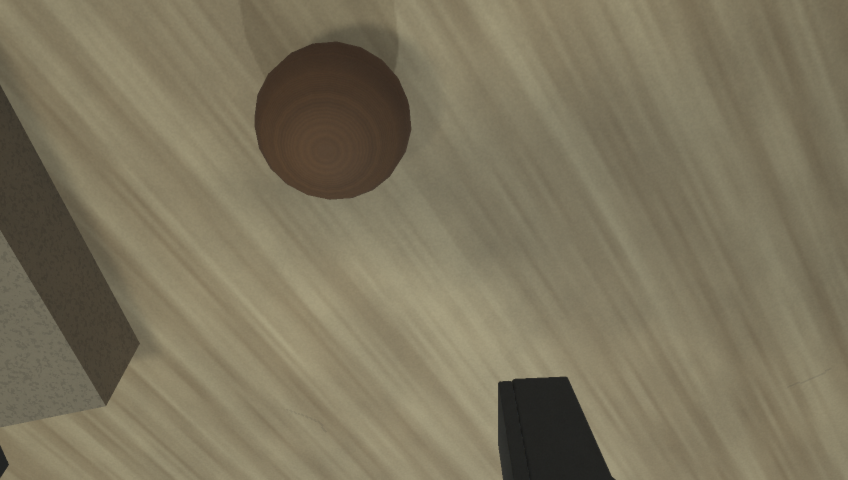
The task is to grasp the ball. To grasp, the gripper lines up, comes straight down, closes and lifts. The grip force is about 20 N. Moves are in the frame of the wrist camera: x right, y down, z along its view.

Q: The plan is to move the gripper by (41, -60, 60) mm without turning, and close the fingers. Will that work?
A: No.

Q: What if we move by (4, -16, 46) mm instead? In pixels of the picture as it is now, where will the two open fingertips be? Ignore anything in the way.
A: (138, 305) and (492, 289)

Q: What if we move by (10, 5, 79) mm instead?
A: (212, 374) and (506, 361)

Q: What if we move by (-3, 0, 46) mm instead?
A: (107, 377) and (462, 361)
